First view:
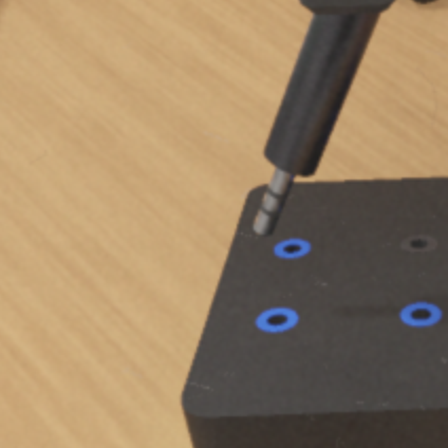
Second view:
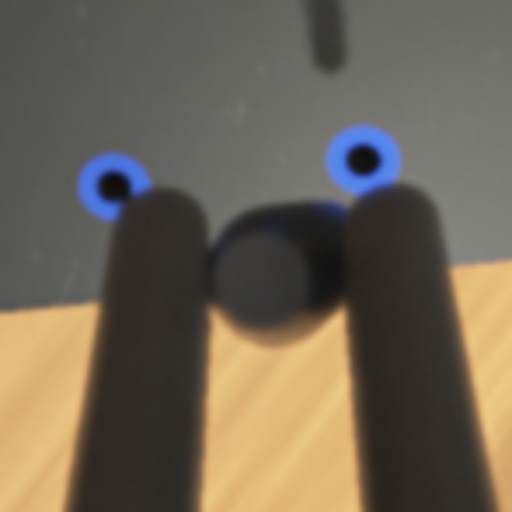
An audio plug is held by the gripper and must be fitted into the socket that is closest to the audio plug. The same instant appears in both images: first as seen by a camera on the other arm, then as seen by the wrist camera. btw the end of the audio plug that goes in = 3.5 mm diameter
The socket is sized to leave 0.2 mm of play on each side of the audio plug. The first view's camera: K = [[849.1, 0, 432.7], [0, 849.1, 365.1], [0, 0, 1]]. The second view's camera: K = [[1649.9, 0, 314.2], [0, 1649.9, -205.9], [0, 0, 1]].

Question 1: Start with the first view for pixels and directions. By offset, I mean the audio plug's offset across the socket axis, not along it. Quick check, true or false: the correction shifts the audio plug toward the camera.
True
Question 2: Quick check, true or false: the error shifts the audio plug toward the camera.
False
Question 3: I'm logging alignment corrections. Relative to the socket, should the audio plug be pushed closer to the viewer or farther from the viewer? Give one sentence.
It should be pushed closer to the viewer.
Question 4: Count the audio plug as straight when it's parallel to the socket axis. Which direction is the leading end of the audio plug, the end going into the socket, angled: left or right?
left
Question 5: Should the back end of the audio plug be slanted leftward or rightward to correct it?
It should be slanted leftward.
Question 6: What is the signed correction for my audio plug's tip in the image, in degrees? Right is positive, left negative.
26°
